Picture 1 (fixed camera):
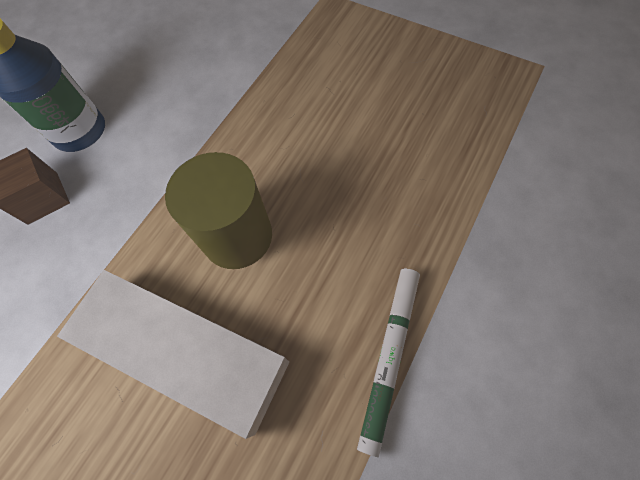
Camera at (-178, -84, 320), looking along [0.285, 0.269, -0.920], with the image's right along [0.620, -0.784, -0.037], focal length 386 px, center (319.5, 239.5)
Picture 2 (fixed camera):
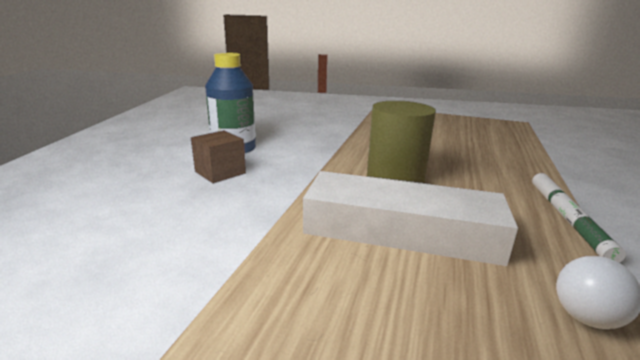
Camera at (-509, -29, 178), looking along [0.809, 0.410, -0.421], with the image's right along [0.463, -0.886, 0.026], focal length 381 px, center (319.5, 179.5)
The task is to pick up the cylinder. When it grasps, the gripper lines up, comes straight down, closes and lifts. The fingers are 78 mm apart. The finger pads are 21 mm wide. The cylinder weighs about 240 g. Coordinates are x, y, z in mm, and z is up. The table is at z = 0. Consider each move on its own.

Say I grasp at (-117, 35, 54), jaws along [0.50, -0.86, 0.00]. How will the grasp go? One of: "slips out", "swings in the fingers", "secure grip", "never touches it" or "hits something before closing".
hits something before closing

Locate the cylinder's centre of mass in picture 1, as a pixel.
(225, 215)

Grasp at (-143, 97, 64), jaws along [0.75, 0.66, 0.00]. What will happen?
It slips out as the fingers close.
